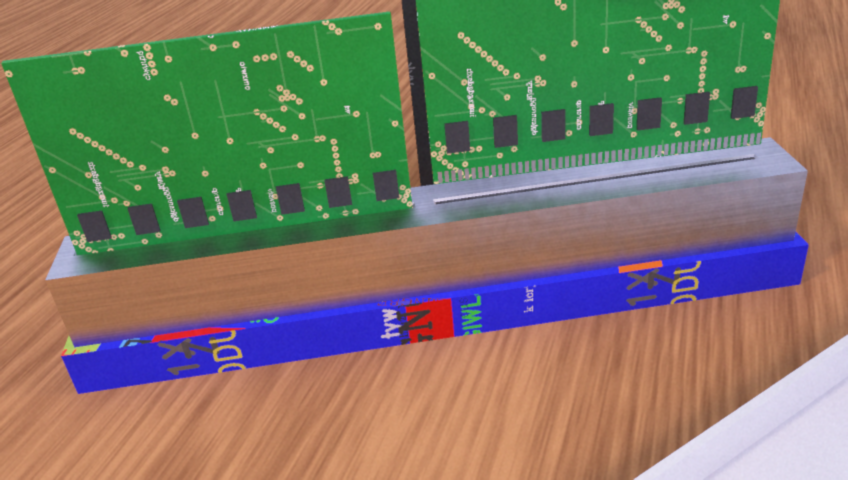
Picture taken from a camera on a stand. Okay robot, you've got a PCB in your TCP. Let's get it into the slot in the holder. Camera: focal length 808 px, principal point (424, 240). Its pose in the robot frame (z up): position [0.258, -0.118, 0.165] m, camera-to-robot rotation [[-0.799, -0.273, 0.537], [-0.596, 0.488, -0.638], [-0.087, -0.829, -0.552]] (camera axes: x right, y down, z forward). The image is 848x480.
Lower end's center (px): (597, 163)
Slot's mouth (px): (597, 178)
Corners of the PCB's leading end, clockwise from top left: (442, 181), (750, 143), (752, 145), (442, 183)
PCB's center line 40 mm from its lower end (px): (600, 32)
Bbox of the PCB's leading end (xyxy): [442, 143, 752, 183]
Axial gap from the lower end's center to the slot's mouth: 0.0053 m
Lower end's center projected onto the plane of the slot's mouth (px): (597, 178)
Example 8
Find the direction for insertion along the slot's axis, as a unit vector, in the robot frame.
[0.00, 0.00, -1.00]
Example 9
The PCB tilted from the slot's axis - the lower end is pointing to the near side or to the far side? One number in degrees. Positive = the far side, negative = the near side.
-2.4
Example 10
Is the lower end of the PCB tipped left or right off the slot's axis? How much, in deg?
Right, 0.8 degrees
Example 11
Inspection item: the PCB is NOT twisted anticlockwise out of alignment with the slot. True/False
True
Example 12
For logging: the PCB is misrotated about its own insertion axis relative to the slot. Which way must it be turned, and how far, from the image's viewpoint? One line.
counterclockwise 2.2 degrees
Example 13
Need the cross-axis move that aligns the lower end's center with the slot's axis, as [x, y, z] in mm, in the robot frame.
[-0.1, -0.1, 0.0]
